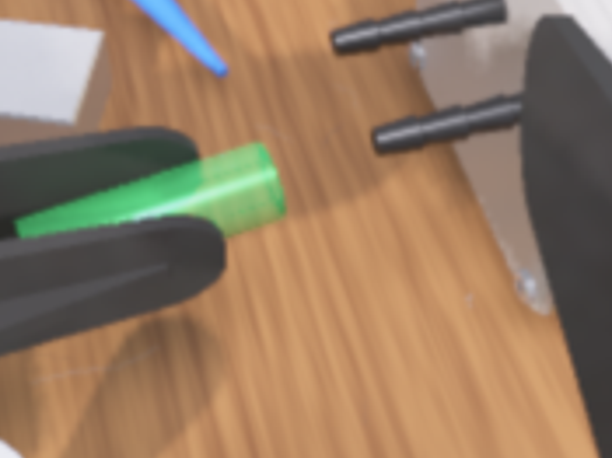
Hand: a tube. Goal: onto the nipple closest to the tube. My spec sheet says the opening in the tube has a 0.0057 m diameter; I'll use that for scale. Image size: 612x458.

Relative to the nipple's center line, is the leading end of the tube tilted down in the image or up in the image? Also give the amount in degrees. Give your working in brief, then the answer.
Leading end at (272, 179)
10 mm back along its center line: (202, 203)
If it were straight, that would be at (200, 196)
The difference has a component of 6.7 px down in the image
At about 7.47 px/mm, that's 6.7 / 7.47 = 0.9 mm
Its tail end leans asin(0.9 / 10) = 5° that way, so its leading end points up in the image
So: Up, 5°
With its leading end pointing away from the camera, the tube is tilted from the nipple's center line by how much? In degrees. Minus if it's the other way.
2
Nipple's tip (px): (374, 142)
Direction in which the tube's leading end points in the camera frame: [0.94, -0.30, 0.18]
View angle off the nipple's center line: 76°
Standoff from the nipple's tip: 14.4 mm
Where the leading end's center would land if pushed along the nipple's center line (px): (373, 156)
